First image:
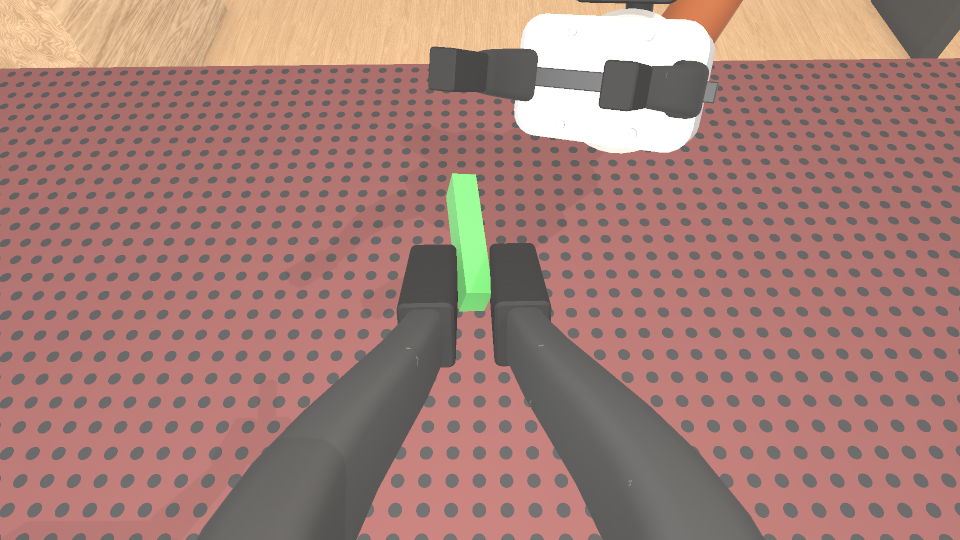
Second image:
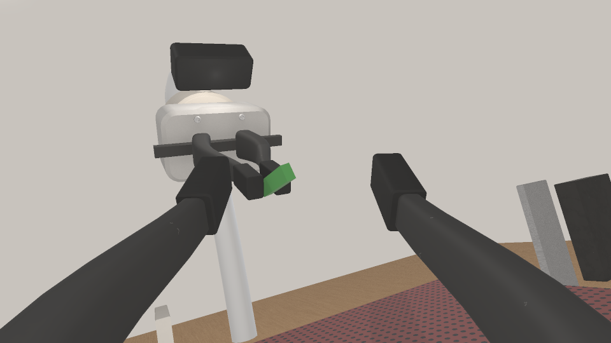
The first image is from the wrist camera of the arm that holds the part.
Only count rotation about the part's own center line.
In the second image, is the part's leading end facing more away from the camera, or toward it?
Toward
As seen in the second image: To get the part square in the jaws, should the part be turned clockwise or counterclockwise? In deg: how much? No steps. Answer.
Clockwise, 12.0°
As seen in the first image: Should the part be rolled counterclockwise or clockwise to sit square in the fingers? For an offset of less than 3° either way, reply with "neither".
Counterclockwise
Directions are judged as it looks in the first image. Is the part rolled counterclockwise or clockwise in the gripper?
Clockwise
